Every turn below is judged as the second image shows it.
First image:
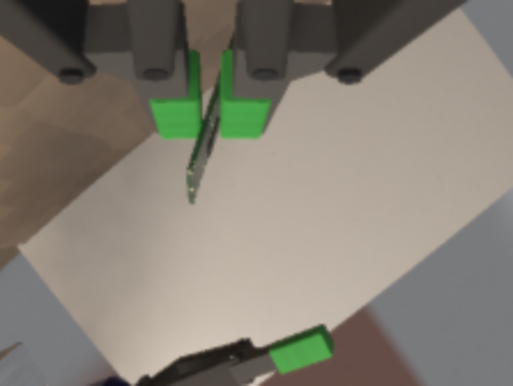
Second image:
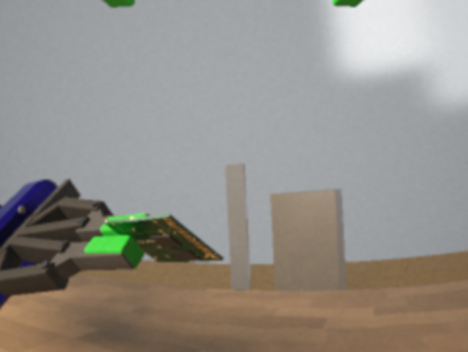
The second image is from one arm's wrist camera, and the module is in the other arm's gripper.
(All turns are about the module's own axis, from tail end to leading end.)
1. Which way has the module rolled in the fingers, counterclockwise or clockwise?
counterclockwise

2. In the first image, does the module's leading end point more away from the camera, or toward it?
away

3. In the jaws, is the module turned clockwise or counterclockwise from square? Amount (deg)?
17° counterclockwise
